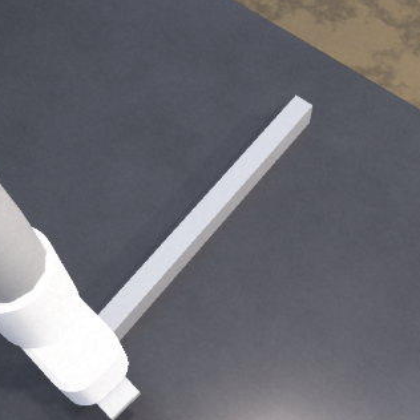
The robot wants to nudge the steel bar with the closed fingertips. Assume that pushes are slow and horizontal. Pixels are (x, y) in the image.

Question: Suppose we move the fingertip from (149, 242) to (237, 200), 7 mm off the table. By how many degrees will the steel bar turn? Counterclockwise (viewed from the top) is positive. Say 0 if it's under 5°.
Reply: 0
